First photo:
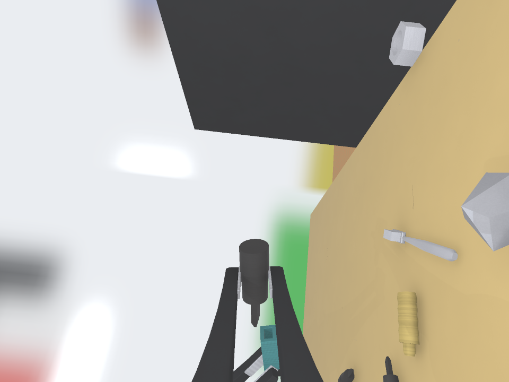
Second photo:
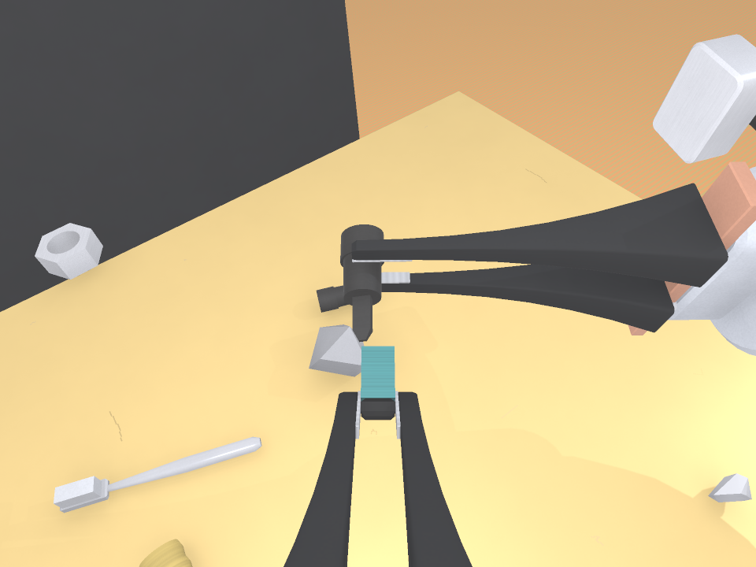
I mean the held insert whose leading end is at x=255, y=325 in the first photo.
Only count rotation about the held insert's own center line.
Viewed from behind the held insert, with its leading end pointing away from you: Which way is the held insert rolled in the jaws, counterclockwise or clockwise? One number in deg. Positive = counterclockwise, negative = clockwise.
-12

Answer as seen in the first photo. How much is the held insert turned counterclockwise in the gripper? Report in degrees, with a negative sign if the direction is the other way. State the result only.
-12

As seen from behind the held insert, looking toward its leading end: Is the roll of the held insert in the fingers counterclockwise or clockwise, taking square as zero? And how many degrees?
clockwise, 12°

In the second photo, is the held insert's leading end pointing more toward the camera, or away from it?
toward
